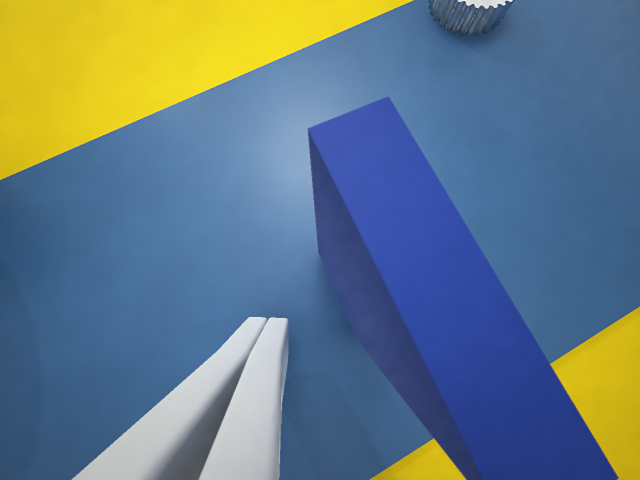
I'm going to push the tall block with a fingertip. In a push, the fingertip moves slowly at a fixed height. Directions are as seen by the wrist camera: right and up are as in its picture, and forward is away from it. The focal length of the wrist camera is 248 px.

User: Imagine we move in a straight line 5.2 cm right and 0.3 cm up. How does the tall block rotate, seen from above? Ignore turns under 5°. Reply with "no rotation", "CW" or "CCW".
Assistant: CCW

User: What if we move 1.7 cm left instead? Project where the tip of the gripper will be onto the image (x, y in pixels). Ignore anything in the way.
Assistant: [231, 340]
